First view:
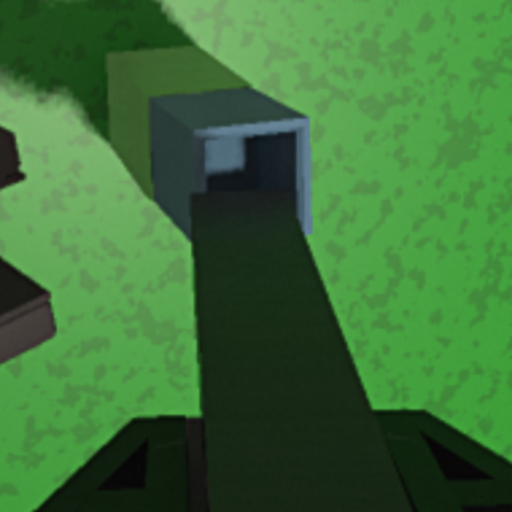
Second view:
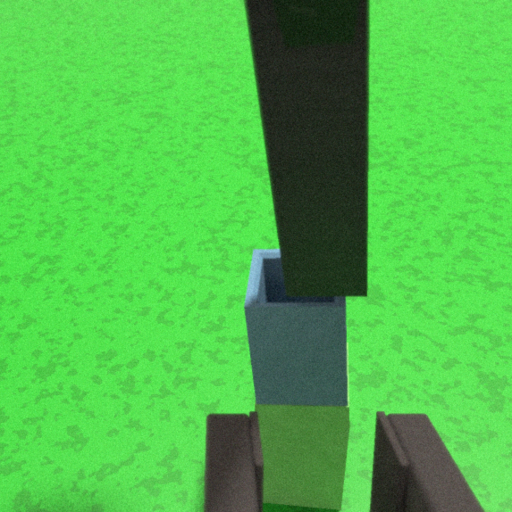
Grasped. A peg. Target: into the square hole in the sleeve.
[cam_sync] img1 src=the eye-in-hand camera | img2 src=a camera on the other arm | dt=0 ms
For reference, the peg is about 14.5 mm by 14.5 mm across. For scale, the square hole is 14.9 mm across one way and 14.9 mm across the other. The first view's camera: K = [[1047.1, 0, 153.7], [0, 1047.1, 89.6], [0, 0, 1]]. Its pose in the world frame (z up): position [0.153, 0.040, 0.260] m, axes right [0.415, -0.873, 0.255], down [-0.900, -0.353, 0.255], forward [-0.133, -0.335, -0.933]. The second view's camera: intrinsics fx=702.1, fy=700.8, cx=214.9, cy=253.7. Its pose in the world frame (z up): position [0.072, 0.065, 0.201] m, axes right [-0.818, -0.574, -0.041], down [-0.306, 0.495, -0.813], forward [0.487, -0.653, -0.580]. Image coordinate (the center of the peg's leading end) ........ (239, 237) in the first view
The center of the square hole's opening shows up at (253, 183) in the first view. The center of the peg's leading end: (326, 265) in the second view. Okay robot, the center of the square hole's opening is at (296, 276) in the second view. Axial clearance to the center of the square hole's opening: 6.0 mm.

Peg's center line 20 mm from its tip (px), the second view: (322, 190)
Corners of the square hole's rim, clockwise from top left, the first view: (206, 142), (297, 131), (299, 223), (209, 235)
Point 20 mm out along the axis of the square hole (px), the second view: (290, 188)
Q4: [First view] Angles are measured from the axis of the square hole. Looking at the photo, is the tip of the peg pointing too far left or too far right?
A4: It's pointing too far right.
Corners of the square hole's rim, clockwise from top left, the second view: (262, 254), (334, 253), (334, 299), (255, 300)
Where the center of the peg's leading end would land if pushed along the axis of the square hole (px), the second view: (327, 290)
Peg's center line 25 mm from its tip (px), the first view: (252, 302)
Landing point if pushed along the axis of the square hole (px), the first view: (226, 225)
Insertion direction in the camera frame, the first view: [-0.25, -0.18, 0.95]
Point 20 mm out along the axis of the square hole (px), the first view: (303, 222)
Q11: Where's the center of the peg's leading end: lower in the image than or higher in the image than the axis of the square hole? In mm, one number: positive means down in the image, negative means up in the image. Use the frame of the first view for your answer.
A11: 6.4
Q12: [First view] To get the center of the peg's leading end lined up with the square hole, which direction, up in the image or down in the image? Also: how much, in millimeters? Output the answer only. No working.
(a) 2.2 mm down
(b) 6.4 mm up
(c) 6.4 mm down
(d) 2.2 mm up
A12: b
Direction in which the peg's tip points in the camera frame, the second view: [0.16, 0.63, 0.76]
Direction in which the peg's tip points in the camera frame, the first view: [0.02, -0.19, 0.98]
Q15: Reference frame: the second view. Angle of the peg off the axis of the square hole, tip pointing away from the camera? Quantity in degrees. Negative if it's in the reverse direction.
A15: 15
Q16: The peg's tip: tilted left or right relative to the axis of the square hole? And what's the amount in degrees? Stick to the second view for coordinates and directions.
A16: 1 deg right
